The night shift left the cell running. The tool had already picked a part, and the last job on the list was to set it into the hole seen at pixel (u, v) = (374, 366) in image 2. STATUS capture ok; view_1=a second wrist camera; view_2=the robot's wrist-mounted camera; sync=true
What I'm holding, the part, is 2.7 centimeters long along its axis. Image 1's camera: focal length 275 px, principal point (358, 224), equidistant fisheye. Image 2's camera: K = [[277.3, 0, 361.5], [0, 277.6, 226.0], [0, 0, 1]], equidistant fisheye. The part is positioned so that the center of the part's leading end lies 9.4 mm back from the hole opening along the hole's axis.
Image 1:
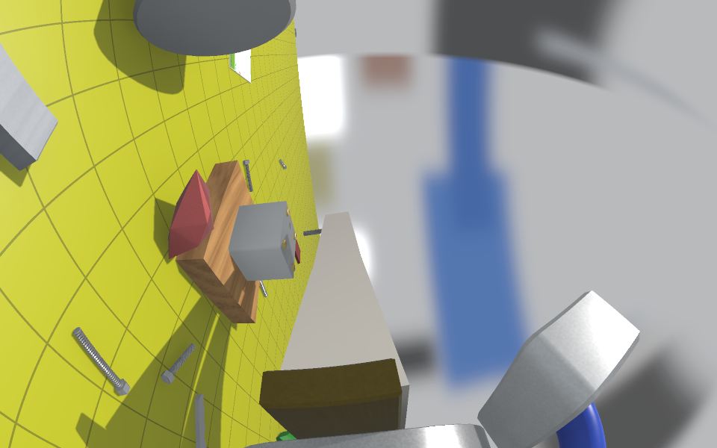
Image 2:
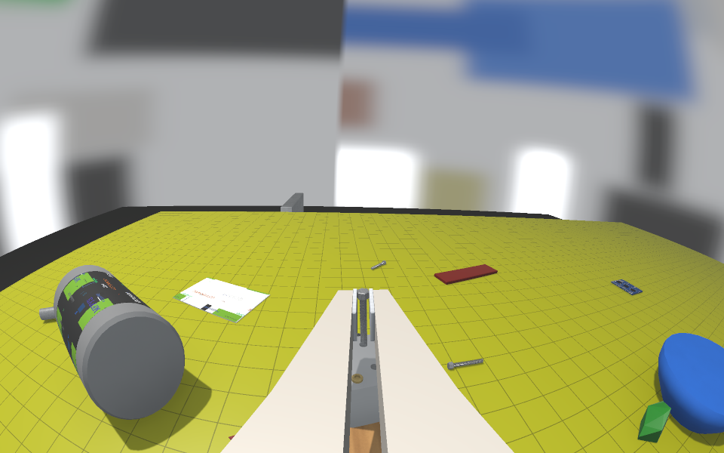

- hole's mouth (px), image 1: (288, 247)
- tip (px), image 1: (303, 233)
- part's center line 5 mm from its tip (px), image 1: (312, 232)
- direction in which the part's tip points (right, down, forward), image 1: [-0.99, 0.14, -0.03]
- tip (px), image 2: (363, 344)
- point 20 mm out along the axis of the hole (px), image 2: (378, 331)
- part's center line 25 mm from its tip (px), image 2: (363, 294)
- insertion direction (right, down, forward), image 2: [-0.04, 0.97, 0.26]
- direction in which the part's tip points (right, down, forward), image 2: [0.01, 0.97, 0.24]
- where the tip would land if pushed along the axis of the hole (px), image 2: (362, 359)
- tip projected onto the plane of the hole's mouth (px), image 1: (287, 235)

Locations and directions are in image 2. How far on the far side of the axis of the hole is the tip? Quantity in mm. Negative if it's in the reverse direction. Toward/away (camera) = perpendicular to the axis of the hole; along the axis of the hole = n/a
4

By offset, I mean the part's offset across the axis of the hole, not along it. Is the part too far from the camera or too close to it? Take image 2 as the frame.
Too far from the camera, by 4 mm.

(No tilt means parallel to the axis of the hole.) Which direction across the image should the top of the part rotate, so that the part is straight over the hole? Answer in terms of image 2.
Right

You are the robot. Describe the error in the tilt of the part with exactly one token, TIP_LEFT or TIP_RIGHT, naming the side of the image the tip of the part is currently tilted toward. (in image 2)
TIP_RIGHT

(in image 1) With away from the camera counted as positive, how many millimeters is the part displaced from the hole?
1 mm

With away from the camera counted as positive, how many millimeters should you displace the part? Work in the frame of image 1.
-1 mm
